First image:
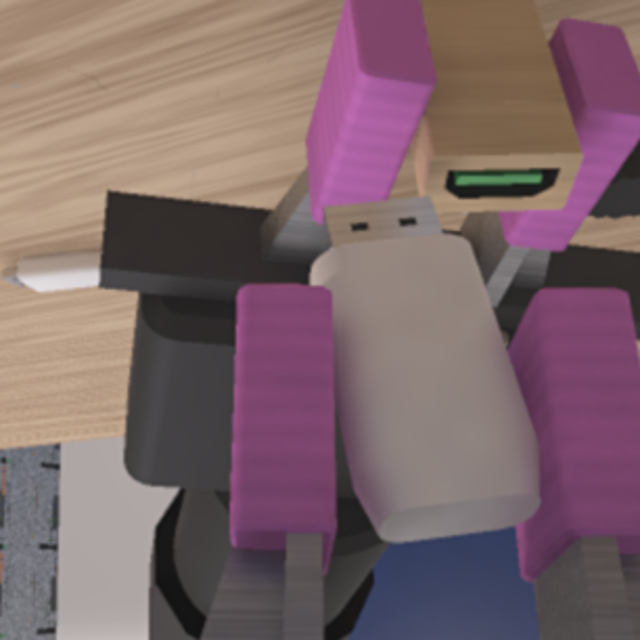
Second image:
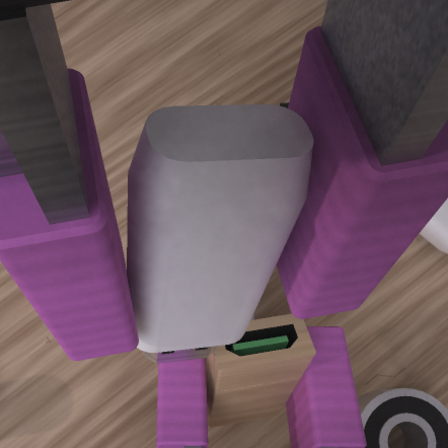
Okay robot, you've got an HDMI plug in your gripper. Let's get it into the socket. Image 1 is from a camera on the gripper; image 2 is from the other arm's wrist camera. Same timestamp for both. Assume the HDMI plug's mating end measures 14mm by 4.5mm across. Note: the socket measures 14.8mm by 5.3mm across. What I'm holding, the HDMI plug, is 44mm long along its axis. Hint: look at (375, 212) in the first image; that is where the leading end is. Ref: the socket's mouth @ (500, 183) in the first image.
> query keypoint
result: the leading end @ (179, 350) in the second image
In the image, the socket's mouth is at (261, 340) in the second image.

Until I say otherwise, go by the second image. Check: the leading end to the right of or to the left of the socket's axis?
Left
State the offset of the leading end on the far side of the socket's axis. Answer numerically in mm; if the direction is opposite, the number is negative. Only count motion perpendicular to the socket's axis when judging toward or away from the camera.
-7.6
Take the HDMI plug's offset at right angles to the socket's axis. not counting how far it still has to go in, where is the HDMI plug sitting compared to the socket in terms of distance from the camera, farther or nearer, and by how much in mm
nearer, 7.6 mm
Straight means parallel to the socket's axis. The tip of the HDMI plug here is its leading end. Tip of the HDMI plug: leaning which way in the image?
Left
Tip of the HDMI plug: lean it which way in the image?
Right
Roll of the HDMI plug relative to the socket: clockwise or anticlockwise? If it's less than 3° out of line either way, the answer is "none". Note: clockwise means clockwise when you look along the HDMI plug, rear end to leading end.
none
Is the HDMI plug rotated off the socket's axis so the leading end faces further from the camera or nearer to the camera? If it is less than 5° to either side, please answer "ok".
ok
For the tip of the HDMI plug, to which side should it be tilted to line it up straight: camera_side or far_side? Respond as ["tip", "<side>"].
["tip", "far_side"]
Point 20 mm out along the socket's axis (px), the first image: (528, 303)
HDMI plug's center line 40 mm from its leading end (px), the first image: (450, 485)
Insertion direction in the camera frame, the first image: [-0.04, -0.84, 0.54]
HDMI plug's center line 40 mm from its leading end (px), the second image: (222, 165)
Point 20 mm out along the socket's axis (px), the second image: (284, 276)
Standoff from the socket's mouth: 3.5 mm
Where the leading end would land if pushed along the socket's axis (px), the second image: (179, 359)
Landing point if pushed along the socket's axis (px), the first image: (372, 193)
